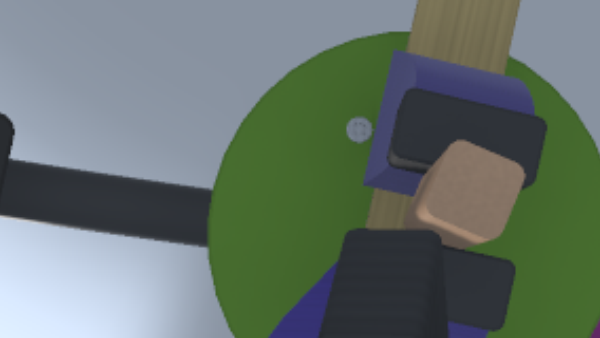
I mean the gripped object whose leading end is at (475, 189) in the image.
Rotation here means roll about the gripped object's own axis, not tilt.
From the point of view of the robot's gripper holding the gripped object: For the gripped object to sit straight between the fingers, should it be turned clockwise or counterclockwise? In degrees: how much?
10° clockwise
